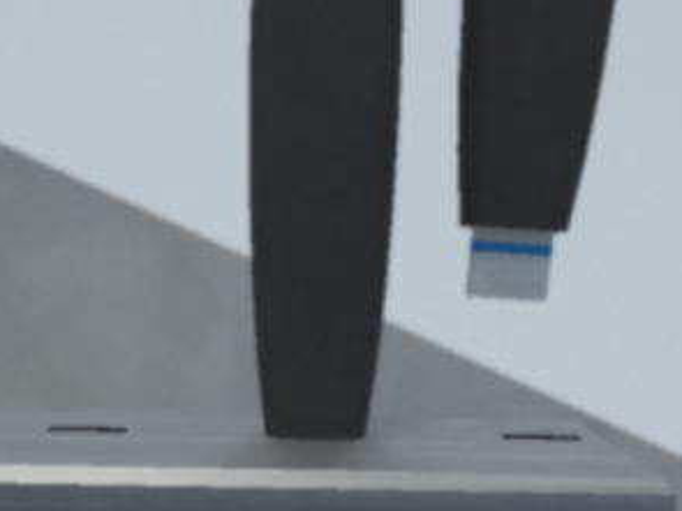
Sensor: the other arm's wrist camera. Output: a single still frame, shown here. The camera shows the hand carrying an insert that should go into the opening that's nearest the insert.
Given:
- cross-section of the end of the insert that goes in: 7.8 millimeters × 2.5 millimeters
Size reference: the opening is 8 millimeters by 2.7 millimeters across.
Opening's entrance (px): (541,437)
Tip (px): (505,299)
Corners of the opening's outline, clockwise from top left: (499,434), (577,435), (584,440), (504,439)
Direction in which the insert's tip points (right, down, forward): [-0.06, 0.97, 0.22]
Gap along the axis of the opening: 13.6 mm
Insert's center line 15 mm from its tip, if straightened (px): (515,143)
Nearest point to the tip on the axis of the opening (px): (551,301)
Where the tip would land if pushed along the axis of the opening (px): (496,432)
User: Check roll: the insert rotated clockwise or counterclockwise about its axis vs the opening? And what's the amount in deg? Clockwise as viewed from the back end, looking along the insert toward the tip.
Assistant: Counterclockwise, 3°
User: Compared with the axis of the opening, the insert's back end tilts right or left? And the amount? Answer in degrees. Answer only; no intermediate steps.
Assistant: Right, 2°
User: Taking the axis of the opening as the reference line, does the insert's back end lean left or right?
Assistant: Right
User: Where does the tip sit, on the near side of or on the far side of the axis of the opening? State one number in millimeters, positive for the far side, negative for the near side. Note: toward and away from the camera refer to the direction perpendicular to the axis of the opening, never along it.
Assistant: 1.7
